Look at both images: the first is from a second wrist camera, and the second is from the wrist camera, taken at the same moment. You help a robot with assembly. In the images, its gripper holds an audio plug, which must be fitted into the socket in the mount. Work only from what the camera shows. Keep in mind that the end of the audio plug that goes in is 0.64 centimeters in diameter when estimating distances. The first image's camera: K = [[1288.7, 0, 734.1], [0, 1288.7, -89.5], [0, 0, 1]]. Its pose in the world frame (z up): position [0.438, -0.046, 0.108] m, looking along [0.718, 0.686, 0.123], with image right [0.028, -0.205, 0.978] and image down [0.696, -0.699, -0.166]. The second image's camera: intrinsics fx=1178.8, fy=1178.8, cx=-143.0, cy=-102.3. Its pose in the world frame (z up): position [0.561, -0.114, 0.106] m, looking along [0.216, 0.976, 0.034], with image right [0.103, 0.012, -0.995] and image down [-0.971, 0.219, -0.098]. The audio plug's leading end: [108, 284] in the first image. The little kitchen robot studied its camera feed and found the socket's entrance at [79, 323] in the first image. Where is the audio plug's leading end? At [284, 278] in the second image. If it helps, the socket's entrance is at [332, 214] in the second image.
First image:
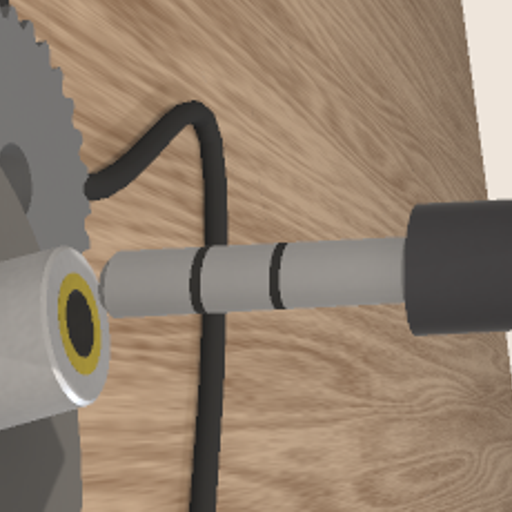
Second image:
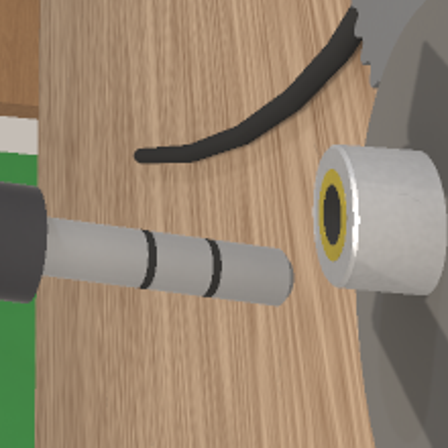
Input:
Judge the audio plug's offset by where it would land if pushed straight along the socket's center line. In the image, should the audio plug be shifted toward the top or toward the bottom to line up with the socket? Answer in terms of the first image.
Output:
Toward the bottom

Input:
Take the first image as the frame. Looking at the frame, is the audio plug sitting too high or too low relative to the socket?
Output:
Too high

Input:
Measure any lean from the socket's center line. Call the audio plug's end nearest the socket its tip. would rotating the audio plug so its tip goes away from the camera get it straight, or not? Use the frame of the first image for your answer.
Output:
no

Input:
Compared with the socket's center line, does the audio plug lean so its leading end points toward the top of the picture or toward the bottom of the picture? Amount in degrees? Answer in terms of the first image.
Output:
Up, 12.1°

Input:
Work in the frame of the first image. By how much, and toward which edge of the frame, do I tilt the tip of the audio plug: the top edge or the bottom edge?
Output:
12.1° toward the bottom edge

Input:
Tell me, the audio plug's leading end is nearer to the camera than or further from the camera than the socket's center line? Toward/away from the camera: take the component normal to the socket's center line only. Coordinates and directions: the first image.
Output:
Nearer

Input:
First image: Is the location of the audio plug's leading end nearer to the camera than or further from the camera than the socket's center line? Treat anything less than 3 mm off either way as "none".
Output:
Nearer

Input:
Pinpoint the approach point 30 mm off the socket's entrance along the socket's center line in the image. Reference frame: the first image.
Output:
[374, 244]

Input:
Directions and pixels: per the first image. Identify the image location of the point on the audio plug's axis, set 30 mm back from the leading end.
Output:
[417, 268]

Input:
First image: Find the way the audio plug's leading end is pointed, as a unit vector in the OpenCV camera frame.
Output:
[-1.00, 0.04, -0.04]

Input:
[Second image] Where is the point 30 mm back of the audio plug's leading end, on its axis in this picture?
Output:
[30, 244]

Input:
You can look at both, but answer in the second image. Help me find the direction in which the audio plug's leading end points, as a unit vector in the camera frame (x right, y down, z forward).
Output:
[0.98, 0.16, 0.10]

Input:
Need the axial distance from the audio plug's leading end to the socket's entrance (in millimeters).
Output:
5.8 mm

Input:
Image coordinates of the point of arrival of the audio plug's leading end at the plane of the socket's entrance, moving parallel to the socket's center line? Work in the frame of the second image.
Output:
[336, 282]

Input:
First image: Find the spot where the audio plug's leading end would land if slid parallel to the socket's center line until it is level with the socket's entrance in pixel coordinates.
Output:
[47, 301]
